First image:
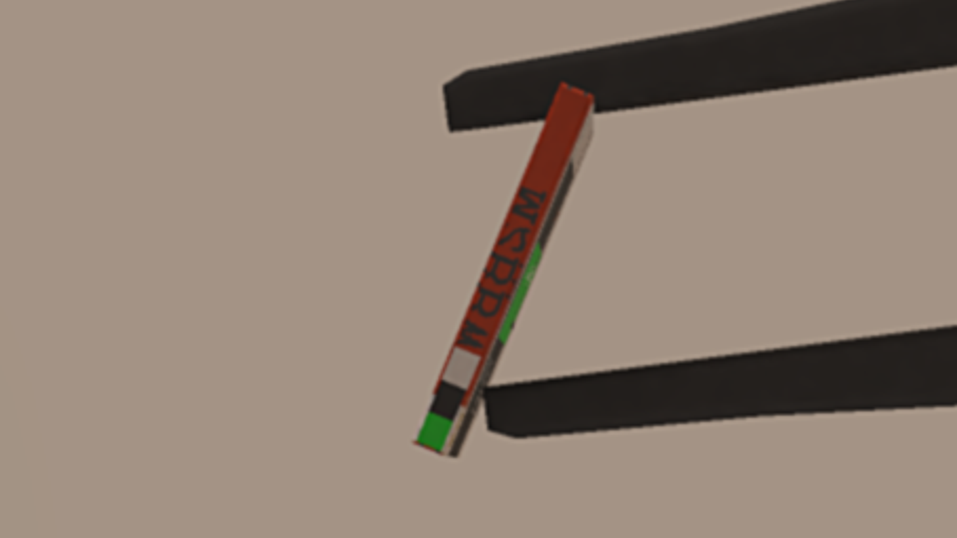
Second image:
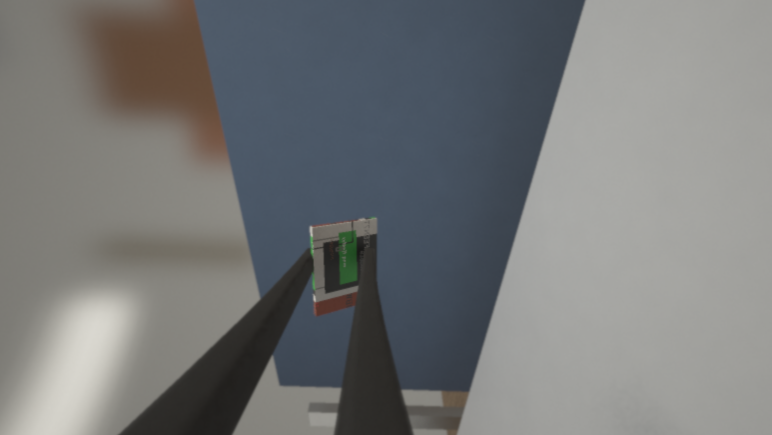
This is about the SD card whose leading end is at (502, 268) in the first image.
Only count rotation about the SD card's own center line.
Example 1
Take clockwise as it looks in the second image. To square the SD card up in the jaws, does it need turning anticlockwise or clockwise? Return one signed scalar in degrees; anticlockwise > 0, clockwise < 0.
-30
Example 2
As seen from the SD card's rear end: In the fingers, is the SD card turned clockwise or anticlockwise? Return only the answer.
Anticlockwise
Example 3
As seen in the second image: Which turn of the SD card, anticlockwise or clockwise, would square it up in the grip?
Clockwise
